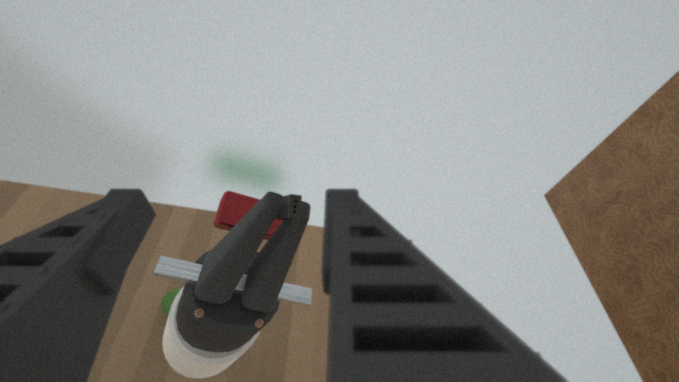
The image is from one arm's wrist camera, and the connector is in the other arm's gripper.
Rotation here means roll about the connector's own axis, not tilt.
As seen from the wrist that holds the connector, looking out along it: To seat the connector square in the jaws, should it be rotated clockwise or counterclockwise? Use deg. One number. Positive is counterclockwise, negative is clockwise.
9
